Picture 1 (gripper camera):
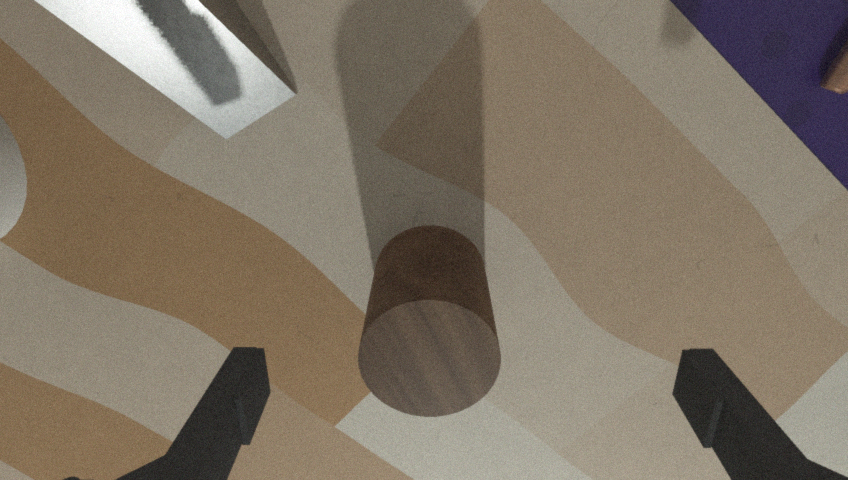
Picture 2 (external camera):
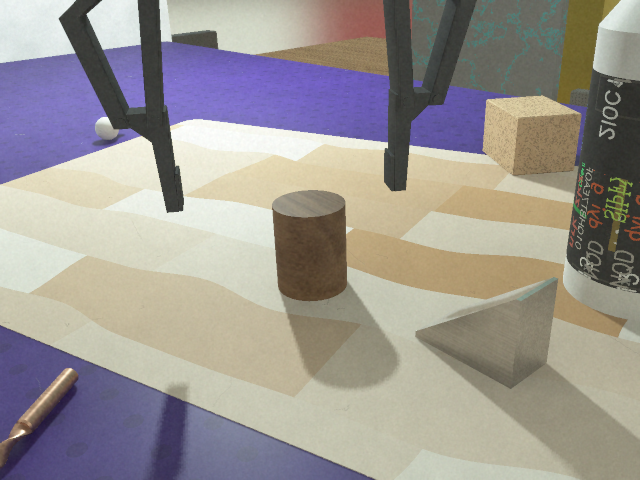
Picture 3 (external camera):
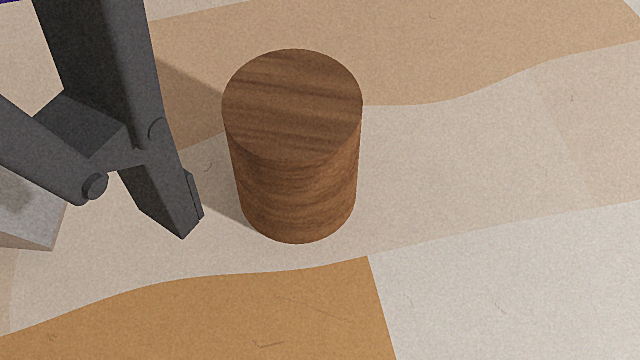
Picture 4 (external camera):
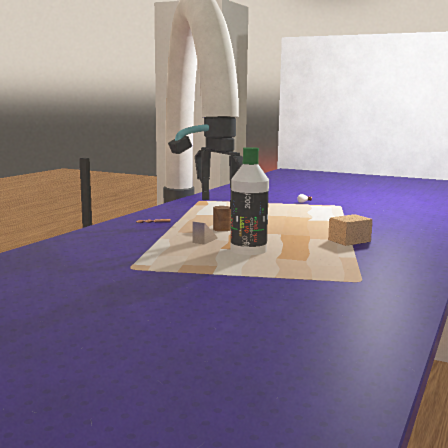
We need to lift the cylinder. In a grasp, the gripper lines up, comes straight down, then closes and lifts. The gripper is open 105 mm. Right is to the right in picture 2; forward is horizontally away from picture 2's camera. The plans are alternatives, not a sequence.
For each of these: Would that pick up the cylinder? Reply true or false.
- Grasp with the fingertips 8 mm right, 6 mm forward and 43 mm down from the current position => true
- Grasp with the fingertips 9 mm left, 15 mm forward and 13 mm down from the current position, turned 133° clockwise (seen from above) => false
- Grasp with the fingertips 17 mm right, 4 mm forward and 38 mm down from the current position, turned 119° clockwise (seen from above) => true
